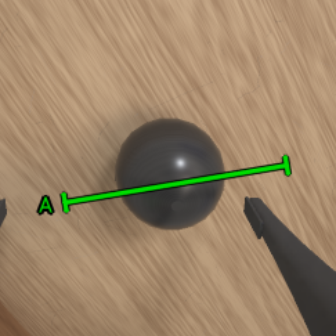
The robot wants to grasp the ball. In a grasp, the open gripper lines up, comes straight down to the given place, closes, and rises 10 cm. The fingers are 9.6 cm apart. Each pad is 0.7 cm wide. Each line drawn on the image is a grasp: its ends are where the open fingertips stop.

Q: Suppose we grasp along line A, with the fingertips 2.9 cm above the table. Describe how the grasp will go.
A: It's held firmly, and lifts cleanly.
